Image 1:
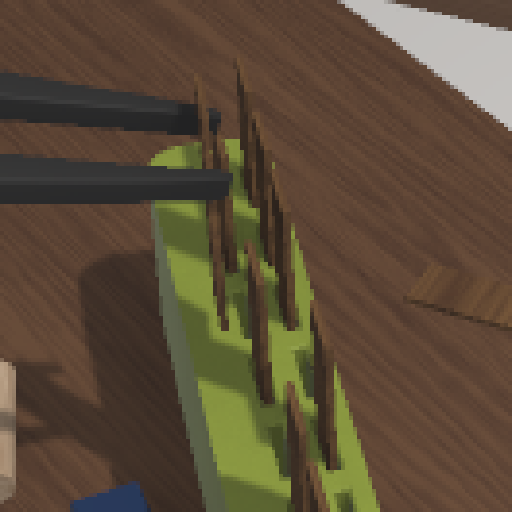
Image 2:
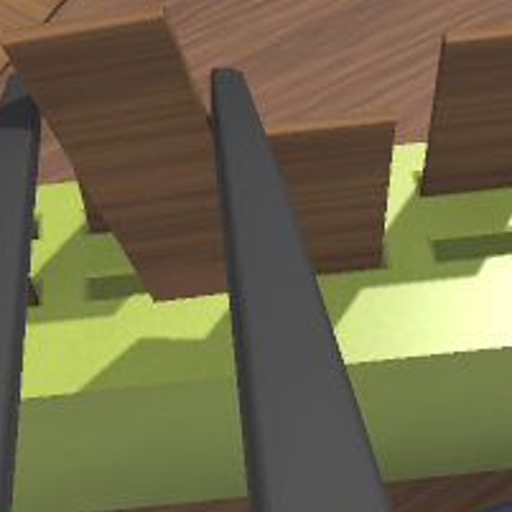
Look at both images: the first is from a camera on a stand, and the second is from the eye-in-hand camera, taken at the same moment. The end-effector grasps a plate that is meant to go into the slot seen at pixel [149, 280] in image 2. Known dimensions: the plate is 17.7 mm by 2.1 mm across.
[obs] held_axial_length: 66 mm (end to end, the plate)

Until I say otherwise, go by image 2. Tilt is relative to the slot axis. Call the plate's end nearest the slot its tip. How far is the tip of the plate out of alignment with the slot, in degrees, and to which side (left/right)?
9 degrees, right
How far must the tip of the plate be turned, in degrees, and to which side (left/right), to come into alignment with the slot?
9 degrees, left
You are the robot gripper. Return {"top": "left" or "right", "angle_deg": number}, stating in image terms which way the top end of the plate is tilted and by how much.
{"top": "left", "angle_deg": 9}
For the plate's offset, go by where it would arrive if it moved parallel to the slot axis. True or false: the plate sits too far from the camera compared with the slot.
False
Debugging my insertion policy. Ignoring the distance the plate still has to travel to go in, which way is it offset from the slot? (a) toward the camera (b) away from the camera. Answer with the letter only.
a
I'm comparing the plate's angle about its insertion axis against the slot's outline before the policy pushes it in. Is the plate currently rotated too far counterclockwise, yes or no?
No.
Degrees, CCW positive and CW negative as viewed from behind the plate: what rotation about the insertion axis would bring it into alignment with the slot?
3°
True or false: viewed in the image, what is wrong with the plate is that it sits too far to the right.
True
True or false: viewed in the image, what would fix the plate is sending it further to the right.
False
